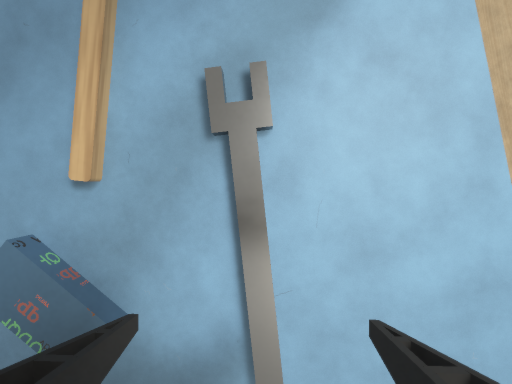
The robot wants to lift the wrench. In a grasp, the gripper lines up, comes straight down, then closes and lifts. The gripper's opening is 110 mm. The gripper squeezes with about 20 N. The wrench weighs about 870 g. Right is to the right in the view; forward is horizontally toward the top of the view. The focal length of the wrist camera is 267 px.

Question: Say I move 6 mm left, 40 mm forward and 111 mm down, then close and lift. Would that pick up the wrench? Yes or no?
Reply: Yes
